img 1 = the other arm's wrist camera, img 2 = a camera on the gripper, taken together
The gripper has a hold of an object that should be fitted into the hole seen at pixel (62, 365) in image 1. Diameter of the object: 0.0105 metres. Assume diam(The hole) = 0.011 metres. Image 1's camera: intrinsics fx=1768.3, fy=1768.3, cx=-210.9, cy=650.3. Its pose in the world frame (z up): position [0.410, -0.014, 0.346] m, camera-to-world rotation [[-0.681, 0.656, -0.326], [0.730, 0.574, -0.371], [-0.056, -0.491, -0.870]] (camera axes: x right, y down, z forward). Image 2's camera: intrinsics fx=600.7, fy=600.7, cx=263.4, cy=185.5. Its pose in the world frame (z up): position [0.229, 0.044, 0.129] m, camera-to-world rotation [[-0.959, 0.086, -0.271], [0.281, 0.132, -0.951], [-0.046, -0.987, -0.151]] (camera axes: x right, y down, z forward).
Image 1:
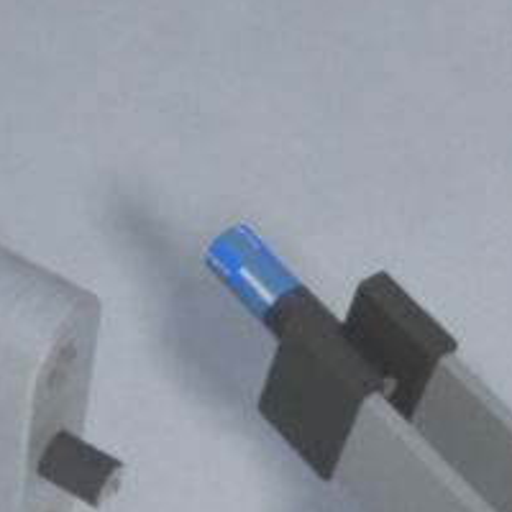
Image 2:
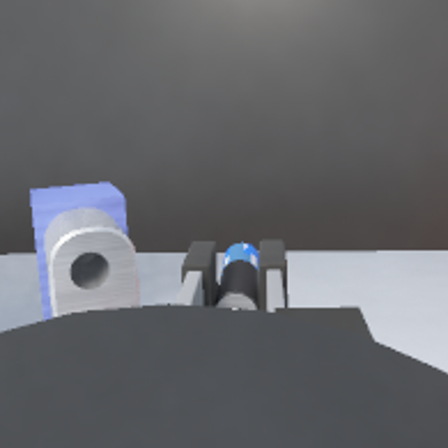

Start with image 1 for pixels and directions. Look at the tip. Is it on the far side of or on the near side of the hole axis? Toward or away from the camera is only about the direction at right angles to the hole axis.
far side
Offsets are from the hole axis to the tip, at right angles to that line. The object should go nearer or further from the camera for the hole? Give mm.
Nearer, 27.3 mm.
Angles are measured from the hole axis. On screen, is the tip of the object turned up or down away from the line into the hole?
up
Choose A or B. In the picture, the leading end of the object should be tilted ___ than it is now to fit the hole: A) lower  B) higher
A
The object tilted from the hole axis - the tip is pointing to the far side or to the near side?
far side
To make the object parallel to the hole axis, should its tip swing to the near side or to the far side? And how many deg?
13° to the near side
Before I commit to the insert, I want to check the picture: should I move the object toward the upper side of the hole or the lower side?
Move it toward the lower side in the picture.
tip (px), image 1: [225, 245]
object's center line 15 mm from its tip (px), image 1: [274, 295]
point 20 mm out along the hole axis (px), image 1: [154, 415]
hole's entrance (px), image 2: [90, 270]
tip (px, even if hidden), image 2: [242, 259]
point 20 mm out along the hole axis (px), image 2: [98, 290]
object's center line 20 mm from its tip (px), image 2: [239, 280]
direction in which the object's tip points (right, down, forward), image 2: [0.00, -0.16, 0.99]
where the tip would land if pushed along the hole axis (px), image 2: [232, 252]
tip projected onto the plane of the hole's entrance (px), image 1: [184, 225]
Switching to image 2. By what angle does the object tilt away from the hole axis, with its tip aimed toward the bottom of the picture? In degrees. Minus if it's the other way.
-1
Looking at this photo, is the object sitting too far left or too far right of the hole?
It's sitting too far right.
